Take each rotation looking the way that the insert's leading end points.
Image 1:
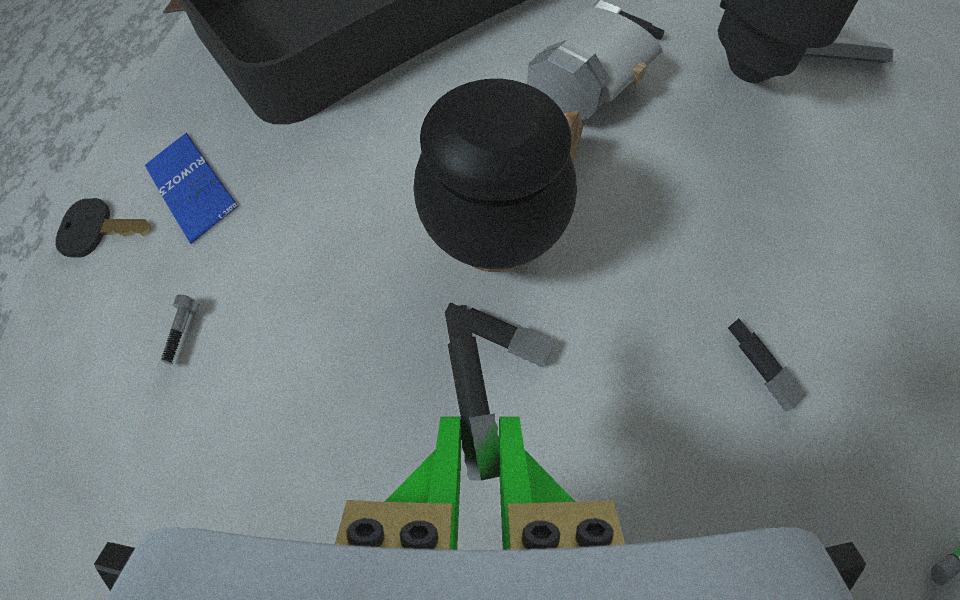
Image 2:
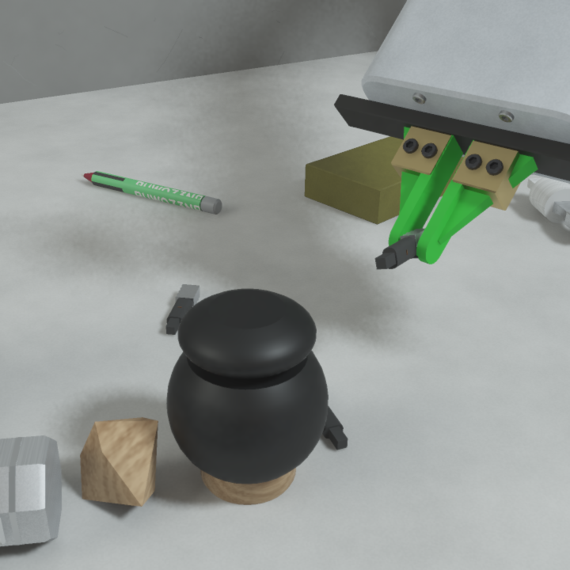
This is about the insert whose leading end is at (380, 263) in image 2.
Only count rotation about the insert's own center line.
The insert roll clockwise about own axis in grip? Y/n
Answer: Yes
